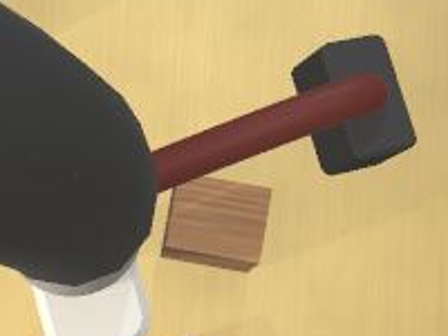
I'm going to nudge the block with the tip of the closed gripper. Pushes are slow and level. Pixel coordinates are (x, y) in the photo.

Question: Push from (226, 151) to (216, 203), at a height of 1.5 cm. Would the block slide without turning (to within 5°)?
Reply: Yes.
